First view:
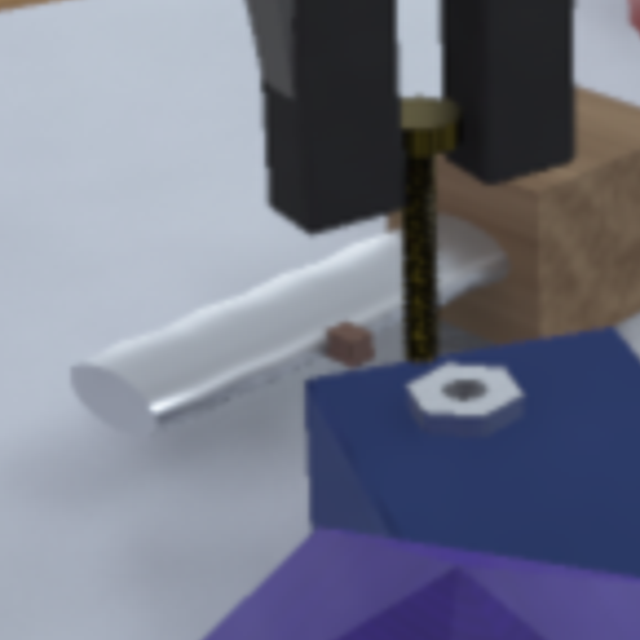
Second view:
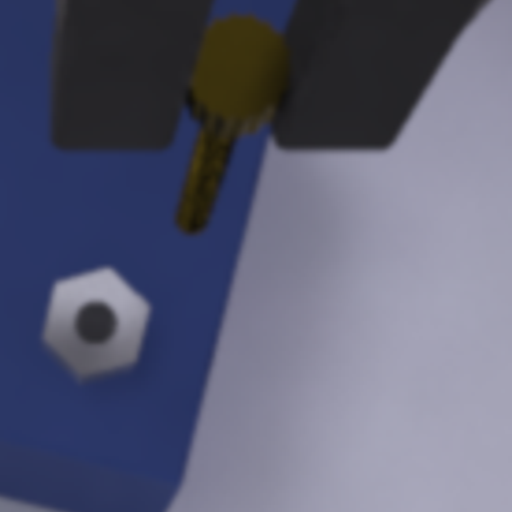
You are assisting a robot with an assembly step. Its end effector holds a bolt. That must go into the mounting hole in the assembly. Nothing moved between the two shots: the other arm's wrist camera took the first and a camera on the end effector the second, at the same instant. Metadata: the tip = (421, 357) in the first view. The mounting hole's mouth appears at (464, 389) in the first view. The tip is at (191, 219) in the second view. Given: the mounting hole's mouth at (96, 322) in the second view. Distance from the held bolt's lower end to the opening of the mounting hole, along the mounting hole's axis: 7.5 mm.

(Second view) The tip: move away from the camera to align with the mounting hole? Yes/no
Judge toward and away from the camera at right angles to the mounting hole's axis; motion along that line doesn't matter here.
No

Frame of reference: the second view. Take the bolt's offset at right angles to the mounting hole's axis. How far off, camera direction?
7.3 mm too far from the camera.

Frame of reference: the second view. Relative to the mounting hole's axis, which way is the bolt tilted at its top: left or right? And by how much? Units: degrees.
Left, 0.8°

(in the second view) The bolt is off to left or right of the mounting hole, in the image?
Right
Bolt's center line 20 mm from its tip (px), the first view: (417, 124)
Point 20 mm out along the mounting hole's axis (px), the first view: (459, 170)
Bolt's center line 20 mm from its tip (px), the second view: (235, 76)
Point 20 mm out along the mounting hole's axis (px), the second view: (120, 212)
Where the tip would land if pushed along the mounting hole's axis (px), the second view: (177, 259)
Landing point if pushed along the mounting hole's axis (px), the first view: (423, 440)

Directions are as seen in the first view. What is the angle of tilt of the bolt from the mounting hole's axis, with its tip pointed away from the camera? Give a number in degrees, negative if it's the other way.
-0.4
